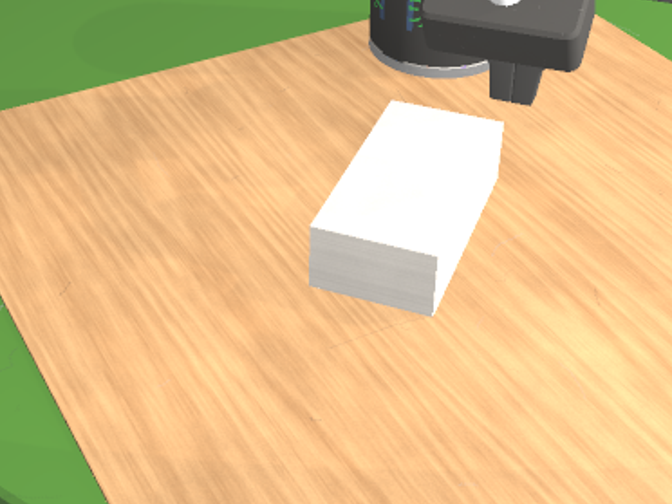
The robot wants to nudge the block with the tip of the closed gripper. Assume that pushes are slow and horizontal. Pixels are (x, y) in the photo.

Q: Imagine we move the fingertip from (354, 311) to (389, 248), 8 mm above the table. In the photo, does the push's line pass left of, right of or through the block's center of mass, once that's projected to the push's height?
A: Through it

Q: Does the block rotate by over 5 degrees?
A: No.
